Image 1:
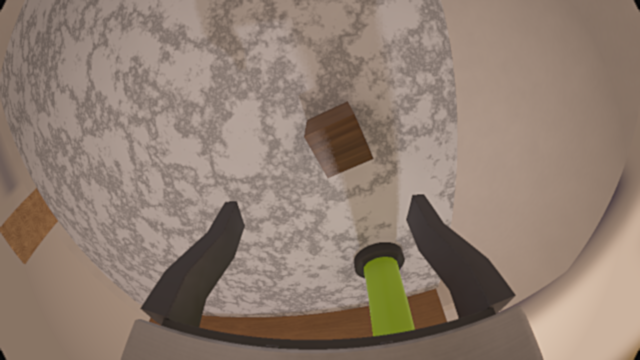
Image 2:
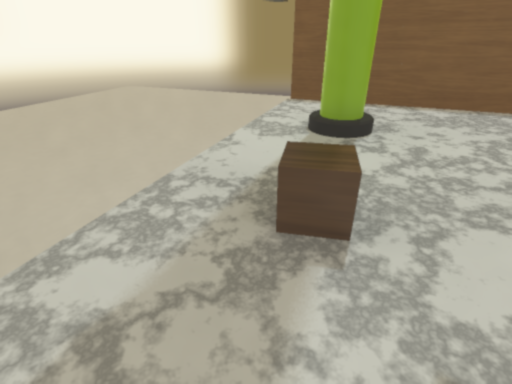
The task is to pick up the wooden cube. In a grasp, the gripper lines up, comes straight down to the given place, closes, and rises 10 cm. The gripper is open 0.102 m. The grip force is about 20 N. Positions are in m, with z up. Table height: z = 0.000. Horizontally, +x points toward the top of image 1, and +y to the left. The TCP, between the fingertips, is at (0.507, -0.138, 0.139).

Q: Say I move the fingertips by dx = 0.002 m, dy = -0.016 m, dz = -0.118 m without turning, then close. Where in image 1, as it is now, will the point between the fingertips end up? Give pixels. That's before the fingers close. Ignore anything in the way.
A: (337, 134)

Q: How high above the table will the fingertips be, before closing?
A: 0.021 m

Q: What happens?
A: It's held firmly, and lifts cleanly.

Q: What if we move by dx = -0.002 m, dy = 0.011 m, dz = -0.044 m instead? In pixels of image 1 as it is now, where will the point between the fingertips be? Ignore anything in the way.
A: (309, 175)

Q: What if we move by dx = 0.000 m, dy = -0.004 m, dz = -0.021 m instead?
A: (331, 191)

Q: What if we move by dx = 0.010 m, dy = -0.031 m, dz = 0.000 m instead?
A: (379, 199)

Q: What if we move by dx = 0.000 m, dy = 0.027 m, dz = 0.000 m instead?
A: (279, 212)
